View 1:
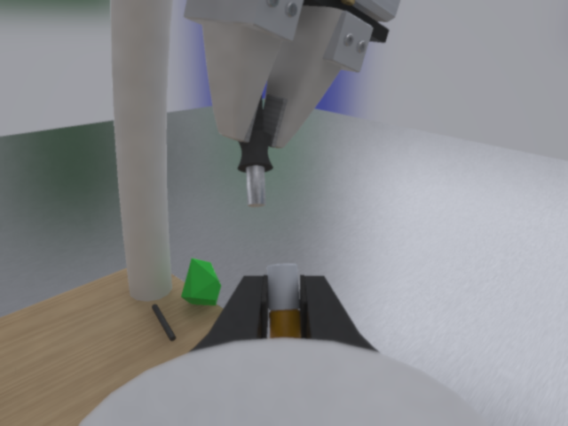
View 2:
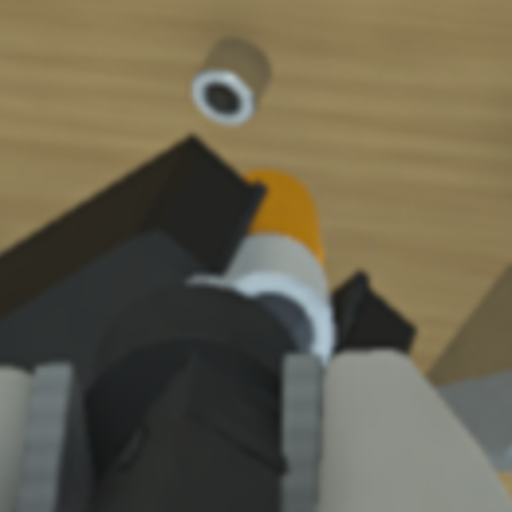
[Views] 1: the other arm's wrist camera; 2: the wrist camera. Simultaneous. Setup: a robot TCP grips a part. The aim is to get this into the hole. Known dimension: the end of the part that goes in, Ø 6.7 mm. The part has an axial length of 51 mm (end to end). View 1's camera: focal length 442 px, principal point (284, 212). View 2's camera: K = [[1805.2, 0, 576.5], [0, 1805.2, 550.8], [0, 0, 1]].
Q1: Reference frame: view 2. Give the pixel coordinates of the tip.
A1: (207, 321)

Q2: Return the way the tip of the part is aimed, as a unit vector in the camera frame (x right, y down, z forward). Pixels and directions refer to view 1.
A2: [0.05, 0.98, -0.19]

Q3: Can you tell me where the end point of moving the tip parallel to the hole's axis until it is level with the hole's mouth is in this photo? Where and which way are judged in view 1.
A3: (259, 267)

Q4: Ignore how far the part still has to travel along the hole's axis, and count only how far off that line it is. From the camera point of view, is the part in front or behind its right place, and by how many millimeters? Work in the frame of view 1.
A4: Behind, 2.8 mm

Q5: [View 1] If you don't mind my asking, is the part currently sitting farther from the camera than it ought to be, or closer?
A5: farther

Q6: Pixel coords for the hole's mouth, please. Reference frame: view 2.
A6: (269, 336)

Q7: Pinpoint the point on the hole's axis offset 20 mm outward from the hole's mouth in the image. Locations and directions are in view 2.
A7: (270, 410)

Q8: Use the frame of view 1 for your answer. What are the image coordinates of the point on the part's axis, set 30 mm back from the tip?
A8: (253, 127)

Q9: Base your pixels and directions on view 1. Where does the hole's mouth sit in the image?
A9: (281, 265)

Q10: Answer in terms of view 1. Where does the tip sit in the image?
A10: (256, 205)

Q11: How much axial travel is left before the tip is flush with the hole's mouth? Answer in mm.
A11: 22.5 mm

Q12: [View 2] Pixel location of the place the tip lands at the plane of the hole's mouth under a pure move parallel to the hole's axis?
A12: (215, 249)

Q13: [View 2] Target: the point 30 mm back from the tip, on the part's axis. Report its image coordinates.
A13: (189, 473)

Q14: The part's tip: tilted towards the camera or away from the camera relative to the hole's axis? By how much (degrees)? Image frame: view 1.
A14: away, 1°

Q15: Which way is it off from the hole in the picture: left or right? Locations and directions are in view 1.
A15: Left

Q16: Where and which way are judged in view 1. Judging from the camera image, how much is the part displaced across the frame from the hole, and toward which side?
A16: 8.0 mm toward the left

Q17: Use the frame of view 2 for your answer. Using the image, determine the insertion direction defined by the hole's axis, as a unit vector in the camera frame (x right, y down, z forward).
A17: [-0.16, -0.38, 0.91]

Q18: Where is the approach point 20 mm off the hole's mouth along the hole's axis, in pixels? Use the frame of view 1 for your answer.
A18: (279, 209)
